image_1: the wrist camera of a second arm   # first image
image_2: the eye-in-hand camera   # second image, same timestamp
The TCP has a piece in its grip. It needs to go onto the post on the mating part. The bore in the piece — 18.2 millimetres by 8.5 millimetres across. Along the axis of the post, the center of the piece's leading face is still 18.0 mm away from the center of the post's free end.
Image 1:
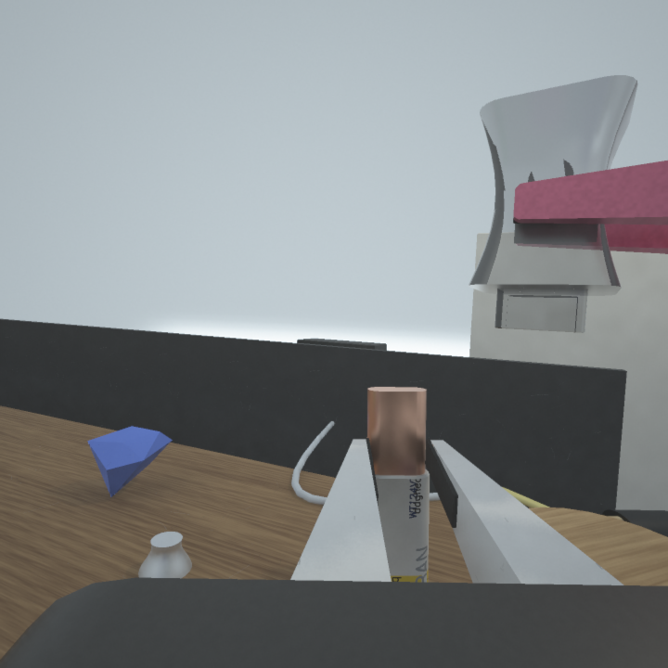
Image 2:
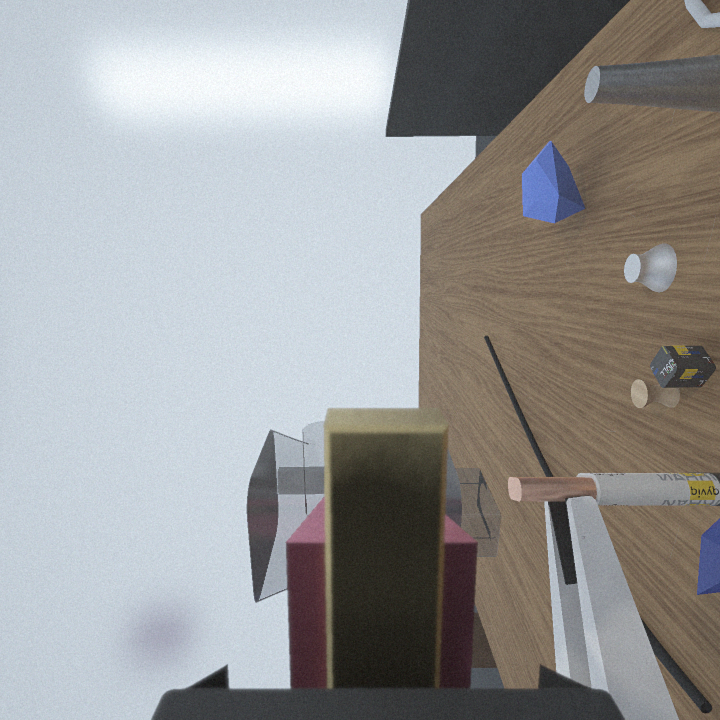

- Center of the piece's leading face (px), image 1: [539, 330]
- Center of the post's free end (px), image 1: [396, 389]
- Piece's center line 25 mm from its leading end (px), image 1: [545, 243]
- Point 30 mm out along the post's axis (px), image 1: [398, 288]
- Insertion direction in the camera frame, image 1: [-0.01, 1.00, 0.04]
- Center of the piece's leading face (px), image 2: [487, 509]
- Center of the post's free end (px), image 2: [514, 488]
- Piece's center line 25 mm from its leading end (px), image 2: [395, 509]
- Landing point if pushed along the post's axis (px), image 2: [555, 509]
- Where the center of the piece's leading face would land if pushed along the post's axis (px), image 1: [537, 392]
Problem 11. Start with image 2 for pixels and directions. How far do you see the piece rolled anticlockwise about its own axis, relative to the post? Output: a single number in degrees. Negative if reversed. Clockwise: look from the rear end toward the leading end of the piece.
-30
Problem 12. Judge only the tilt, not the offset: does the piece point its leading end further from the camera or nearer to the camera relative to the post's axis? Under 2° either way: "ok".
Further
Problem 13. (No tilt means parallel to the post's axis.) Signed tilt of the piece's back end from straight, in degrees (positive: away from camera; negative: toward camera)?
-3°
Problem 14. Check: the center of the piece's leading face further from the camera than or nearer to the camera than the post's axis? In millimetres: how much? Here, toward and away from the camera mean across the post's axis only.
40 mm nearer
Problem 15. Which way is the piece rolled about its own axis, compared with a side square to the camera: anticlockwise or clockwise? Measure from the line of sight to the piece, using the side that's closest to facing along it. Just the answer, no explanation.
Clockwise
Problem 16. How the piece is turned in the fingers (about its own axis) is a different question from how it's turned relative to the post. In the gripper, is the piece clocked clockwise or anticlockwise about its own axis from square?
Clockwise
